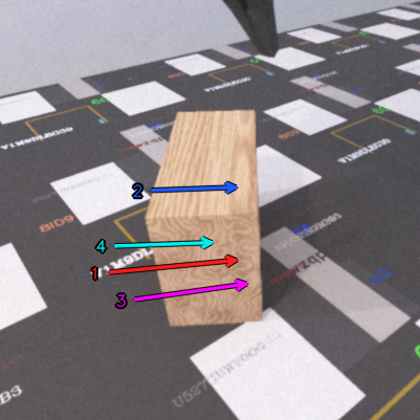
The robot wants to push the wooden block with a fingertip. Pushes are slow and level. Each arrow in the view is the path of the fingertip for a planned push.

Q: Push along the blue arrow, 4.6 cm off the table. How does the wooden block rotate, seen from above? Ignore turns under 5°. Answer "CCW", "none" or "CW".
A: CW
